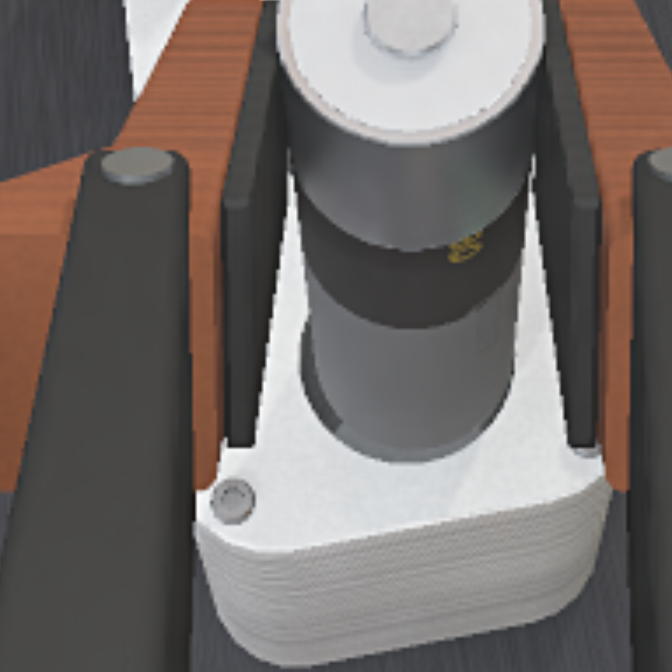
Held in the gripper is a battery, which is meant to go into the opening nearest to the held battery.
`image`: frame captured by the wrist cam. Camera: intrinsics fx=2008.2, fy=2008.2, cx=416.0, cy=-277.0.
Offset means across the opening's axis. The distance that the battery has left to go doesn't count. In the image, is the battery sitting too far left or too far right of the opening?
Right

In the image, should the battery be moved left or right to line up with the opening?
Left

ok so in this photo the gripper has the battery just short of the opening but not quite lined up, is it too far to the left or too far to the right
too far to the right
